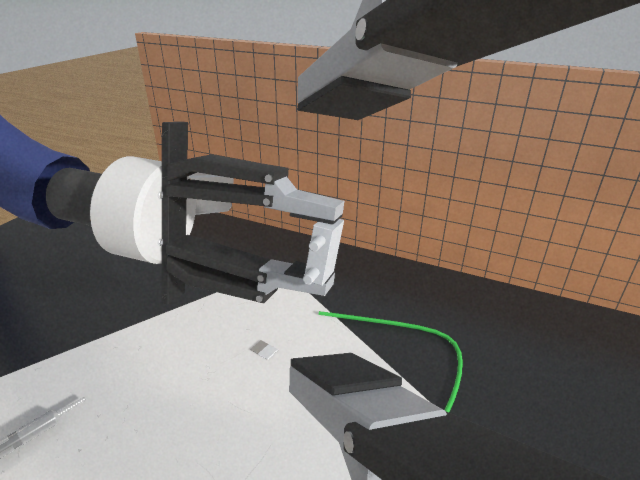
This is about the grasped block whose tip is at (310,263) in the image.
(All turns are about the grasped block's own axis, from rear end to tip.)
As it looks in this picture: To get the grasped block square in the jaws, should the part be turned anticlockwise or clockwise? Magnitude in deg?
anticlockwise, 4°
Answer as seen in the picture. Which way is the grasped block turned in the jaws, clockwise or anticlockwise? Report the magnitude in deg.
clockwise, 4°
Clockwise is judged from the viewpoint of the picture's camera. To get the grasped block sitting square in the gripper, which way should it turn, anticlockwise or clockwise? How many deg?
anticlockwise, 4°
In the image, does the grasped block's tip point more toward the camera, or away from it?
toward
